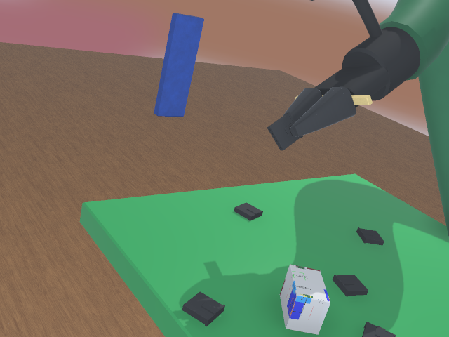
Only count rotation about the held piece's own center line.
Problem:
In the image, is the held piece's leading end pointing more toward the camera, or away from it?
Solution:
Toward
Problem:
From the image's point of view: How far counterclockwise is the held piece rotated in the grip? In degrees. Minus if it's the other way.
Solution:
+14
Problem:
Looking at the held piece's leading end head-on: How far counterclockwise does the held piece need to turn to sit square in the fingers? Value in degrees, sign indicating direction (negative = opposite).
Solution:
-14
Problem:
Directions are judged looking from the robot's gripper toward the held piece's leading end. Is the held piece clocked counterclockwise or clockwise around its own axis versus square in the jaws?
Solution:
Clockwise
